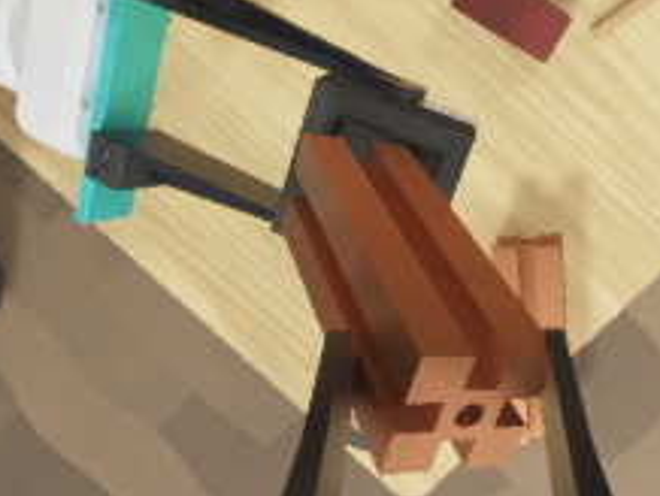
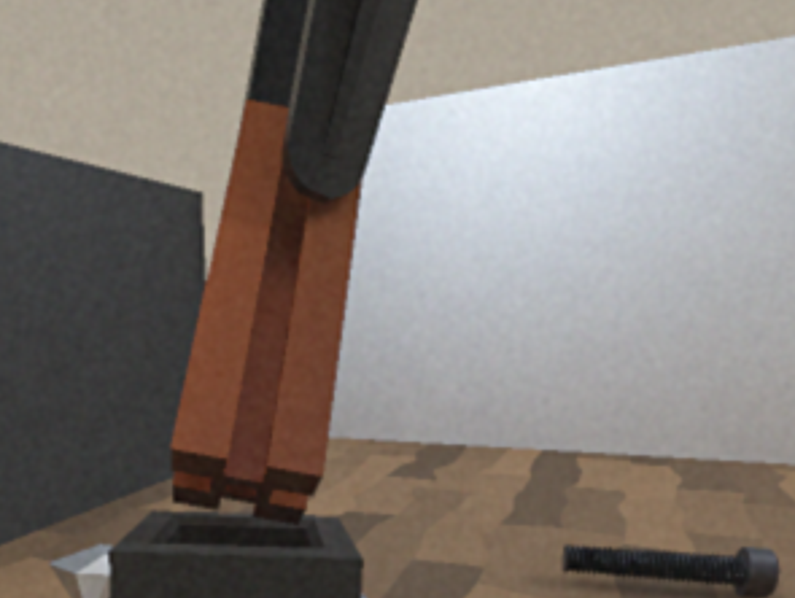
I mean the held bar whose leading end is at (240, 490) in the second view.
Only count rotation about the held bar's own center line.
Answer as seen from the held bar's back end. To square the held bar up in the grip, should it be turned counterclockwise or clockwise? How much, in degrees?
Counterclockwise, 19 deg
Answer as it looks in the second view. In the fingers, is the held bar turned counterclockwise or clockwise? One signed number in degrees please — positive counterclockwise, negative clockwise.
19
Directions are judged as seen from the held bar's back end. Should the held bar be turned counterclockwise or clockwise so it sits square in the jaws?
Counterclockwise
